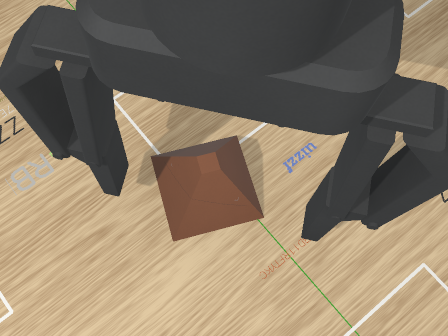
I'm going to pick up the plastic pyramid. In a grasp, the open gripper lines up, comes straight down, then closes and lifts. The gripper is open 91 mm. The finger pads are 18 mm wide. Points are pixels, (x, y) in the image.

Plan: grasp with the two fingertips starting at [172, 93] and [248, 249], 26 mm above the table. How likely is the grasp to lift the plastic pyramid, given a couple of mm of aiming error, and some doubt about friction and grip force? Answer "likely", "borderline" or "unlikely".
borderline
